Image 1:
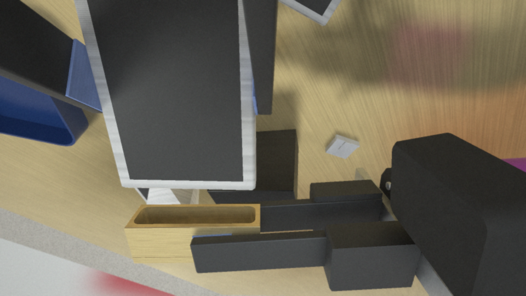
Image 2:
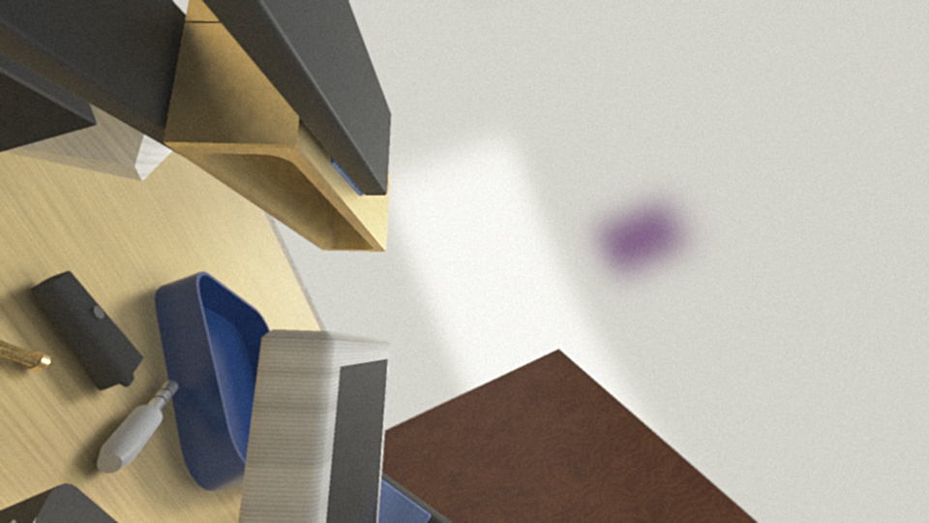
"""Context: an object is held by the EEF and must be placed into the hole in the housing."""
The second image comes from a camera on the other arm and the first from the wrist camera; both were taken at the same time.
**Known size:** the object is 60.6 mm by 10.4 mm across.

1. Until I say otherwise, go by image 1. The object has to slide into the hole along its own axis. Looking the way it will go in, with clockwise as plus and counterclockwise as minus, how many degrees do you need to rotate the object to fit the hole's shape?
-2°
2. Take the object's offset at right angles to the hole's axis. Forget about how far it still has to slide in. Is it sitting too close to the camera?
Yes
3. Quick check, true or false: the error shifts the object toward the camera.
True
